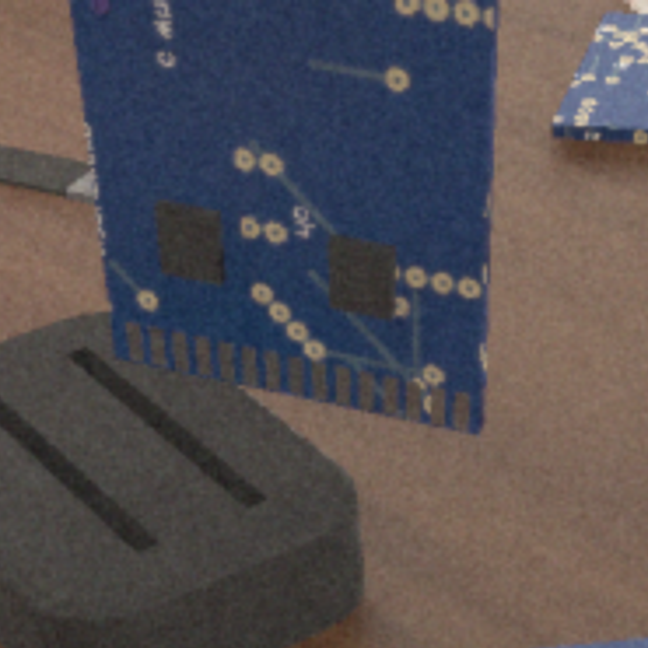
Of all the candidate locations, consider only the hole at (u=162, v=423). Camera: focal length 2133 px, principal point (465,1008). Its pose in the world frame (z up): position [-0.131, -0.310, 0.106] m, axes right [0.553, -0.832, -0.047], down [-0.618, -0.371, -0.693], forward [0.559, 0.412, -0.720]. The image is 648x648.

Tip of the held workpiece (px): (297,392)
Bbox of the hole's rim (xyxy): [65, 346, 269, 508]
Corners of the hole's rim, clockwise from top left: (65,354), (86,346), (269,499), (246,508)
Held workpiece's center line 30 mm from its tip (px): (280,38)
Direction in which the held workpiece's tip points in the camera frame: [-0.02, 0.60, 0.80]
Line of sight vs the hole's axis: 60°
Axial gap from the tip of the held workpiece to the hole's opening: 6.2 mm
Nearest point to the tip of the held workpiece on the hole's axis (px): (151,358)
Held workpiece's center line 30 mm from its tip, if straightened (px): (254,15)
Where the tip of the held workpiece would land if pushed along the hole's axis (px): (305,458)

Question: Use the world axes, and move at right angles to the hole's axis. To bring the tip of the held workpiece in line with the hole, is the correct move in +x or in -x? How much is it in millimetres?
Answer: -x, 1.6 mm

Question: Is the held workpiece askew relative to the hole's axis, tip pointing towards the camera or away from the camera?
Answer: Away

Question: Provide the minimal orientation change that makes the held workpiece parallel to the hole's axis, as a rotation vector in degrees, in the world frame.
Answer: [-7, 4, 0]

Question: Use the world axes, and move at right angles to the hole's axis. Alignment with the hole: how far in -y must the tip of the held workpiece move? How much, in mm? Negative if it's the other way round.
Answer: -14.3

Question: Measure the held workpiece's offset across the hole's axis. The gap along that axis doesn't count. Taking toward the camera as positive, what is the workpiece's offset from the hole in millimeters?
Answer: 8.4 mm

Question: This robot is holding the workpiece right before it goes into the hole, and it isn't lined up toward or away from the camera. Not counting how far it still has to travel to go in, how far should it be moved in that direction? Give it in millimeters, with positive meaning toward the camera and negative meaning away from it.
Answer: -8.4 mm

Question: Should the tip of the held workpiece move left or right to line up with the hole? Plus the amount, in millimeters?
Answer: Left, 11.6 mm

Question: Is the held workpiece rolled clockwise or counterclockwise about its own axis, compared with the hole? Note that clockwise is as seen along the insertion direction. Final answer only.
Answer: Counterclockwise

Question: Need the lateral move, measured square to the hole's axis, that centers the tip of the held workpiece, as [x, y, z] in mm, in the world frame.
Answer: [-1.6, 14.3, 0.0]

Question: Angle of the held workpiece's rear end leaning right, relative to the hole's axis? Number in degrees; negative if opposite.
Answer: +3

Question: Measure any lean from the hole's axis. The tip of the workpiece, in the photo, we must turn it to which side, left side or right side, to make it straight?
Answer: right
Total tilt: 8°
